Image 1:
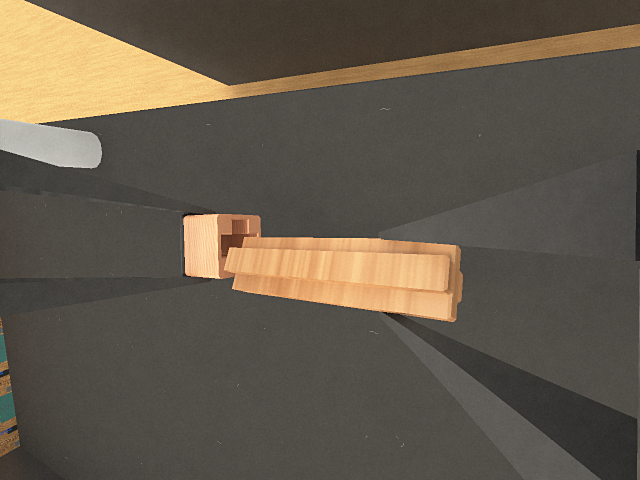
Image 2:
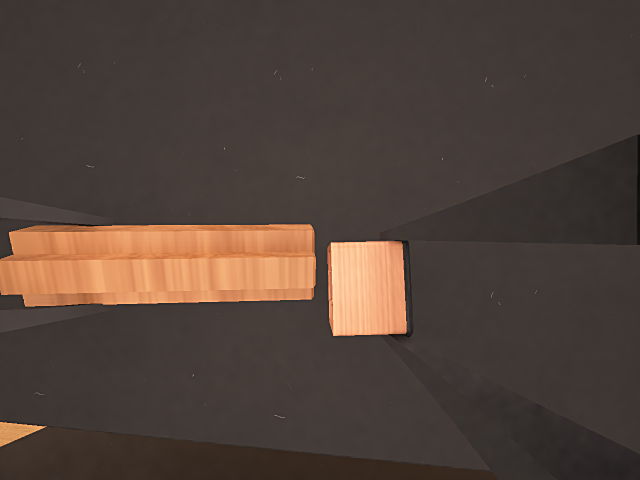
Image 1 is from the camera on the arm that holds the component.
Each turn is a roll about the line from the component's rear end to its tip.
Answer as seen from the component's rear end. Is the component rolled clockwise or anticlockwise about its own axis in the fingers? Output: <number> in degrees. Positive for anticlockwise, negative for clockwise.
-19
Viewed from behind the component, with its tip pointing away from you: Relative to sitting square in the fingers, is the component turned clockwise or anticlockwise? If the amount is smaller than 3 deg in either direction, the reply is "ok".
clockwise
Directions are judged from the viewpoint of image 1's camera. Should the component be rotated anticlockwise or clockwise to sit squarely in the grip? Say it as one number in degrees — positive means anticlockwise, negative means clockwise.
19
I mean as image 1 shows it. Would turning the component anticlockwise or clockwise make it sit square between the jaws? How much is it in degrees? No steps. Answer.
19 deg anticlockwise
